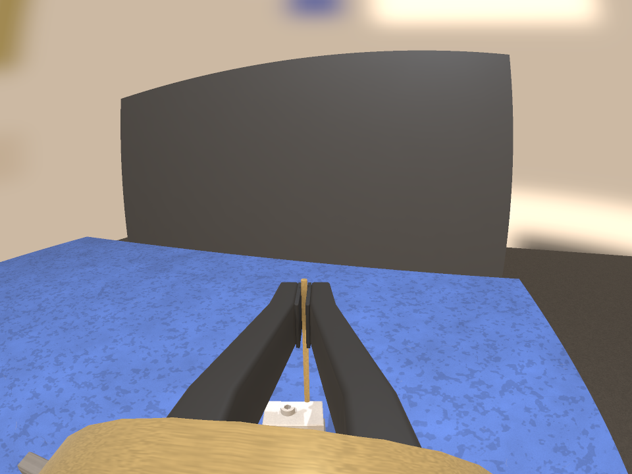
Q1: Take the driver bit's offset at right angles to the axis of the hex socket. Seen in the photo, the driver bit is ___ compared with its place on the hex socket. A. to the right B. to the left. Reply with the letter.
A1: A
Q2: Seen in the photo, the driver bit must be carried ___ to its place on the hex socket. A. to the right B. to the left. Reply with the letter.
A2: B
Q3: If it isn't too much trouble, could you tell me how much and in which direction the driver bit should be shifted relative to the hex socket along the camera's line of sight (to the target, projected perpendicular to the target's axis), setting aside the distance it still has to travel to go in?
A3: 1.3 mm toward the camera
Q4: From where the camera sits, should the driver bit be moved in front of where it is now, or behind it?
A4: in front
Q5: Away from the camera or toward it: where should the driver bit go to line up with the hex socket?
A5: Toward it
